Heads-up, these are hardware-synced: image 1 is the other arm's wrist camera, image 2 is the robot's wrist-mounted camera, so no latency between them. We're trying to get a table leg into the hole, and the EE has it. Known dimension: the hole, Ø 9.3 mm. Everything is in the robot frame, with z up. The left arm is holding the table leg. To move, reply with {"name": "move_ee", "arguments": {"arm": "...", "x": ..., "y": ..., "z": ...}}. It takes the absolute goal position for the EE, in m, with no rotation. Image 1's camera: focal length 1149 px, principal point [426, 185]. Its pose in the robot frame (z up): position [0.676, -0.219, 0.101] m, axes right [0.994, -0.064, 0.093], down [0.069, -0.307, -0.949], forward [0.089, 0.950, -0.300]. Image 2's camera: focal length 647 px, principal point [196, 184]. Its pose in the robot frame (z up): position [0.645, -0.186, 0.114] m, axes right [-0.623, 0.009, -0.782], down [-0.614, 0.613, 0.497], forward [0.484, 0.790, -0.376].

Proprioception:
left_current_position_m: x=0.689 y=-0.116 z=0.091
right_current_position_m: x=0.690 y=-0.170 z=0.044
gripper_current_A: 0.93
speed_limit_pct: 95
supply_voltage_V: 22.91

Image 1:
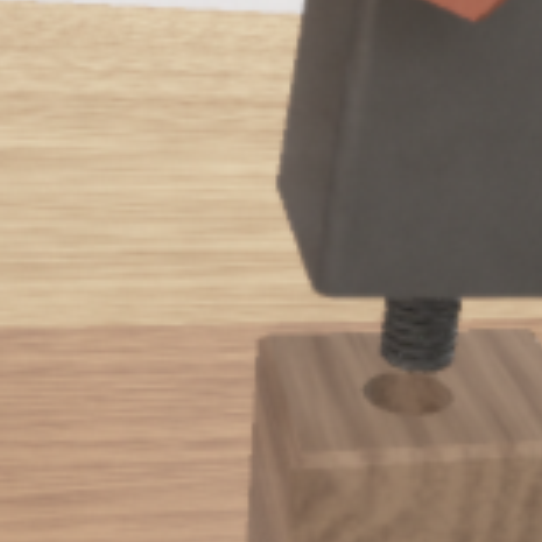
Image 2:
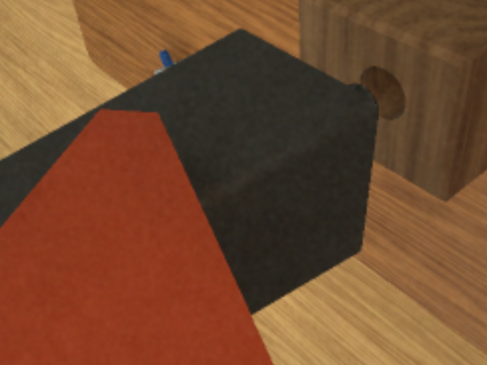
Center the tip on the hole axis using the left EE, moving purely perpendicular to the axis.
{"name": "move_ee", "arguments": {"arm": "left", "x": 0.688, "y": -0.116, "z": 0.091}}

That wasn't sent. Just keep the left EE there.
{"name": "move_ee", "arguments": {"arm": "left", "x": 0.689, "y": -0.116, "z": 0.091}}
